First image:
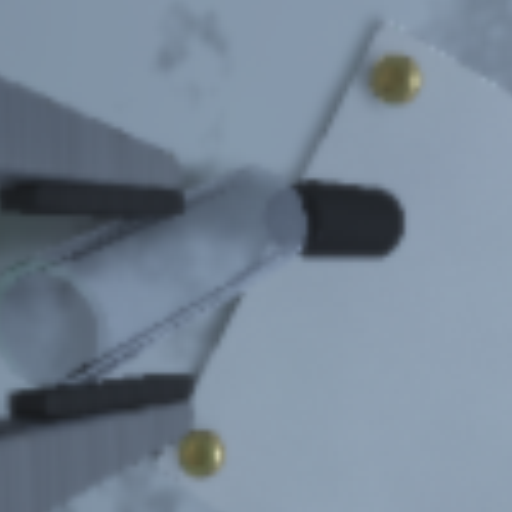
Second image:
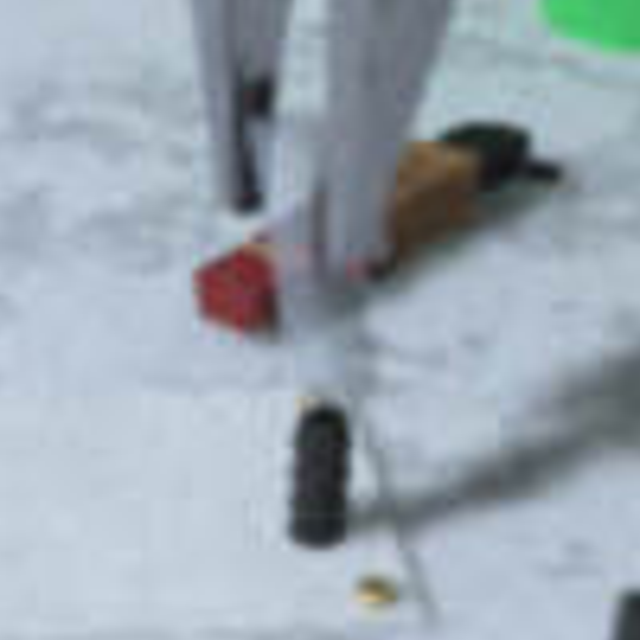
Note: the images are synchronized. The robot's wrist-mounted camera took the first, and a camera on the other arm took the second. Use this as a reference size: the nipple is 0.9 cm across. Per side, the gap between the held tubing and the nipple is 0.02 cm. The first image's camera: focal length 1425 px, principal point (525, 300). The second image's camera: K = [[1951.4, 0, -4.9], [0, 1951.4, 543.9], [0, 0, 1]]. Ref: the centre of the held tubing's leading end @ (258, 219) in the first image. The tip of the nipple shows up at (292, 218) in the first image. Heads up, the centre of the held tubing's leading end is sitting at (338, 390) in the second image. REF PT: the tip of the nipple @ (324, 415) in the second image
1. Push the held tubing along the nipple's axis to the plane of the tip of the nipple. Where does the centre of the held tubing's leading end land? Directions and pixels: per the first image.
(273, 219)
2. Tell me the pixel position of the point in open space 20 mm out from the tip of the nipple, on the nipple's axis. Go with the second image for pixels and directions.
(332, 287)
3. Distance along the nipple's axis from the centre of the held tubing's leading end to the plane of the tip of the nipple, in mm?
3.2 mm
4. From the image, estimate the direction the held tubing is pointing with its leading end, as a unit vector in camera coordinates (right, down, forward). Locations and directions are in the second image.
[0.22, 0.90, 0.38]
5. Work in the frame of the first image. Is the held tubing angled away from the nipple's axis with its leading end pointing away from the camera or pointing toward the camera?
away
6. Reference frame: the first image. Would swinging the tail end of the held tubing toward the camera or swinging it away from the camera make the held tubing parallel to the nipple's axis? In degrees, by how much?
away, 4°
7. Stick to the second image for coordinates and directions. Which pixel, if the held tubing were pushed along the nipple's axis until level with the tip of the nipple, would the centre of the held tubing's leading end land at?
(336, 410)
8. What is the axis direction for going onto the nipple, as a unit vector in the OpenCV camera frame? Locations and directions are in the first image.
[0.34, -0.03, 0.94]
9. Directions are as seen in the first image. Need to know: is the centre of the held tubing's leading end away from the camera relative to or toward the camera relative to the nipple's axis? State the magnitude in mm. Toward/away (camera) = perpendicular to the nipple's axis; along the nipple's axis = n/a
away, 2.3 mm
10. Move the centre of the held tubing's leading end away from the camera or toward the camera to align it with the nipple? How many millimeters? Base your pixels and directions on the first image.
toward, 2.3 mm
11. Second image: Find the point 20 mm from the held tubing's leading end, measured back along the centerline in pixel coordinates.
(315, 254)
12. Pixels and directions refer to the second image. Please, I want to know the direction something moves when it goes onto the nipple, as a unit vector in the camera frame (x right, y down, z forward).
[0.04, 0.83, 0.56]
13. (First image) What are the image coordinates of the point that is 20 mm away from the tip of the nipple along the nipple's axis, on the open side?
(189, 212)
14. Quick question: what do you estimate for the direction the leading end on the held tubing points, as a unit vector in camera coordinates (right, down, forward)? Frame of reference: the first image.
[0.27, -0.28, 0.92]
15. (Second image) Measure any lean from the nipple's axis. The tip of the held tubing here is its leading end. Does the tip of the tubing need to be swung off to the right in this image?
No.
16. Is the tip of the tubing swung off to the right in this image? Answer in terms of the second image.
Yes.
